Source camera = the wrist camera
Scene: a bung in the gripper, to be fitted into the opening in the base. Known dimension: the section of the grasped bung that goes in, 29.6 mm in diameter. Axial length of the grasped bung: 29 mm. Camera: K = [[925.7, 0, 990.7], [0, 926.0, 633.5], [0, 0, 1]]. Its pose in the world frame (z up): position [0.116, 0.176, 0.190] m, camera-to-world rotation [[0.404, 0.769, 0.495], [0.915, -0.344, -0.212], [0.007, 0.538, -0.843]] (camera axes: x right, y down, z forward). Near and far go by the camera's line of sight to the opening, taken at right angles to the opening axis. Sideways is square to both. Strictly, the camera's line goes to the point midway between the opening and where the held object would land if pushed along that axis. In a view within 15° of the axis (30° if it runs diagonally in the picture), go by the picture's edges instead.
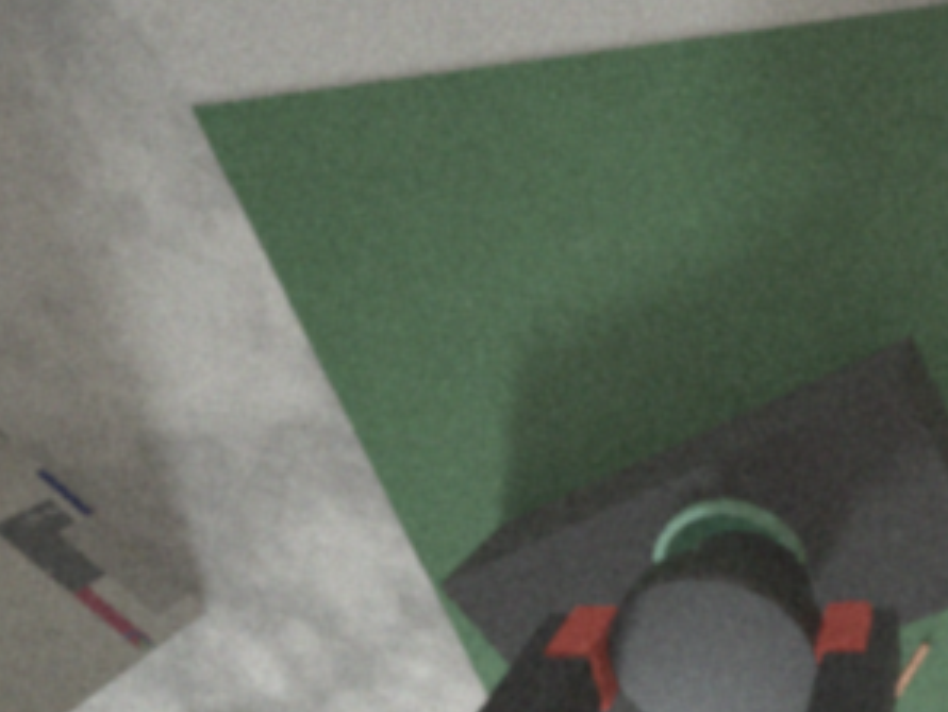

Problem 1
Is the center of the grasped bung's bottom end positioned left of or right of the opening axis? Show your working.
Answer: Leading end at [747, 586], opening at [730, 575]
Gap along the axis ≈ 4.6 mm
Pushed straight in, it lands at [752, 575]
Its miss has a component of 19.8 px right
Scale that way ≈ 4.65 px/mm
Offset = 19.8 / 4.65 = 4.3 mm
Final answer: right
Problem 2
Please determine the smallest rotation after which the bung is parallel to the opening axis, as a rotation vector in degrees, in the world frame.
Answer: [-2, -2, 0]
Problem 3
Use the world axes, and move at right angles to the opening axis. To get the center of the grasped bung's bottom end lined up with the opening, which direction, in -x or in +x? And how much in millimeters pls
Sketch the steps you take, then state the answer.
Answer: Move right ≈ -4.3 mm, along [0.79, 0.61, 0.00]
Move away from the camera ≈ 2.2 mm, along [0.61, -0.79, 0.00]
x: -4.3 × 0.79 + 2.2 × 0.61 = -2.1 mm
Final answer: 2.1 mm -x
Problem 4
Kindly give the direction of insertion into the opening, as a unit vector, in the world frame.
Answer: [0.00, 0.00, -1.00]
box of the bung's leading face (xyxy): [682, 529, 811, 638]
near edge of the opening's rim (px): [754, 521]
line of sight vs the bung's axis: 35°
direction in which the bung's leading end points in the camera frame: [0.00, -0.57, 0.82]
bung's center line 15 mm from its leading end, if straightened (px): [732, 622]
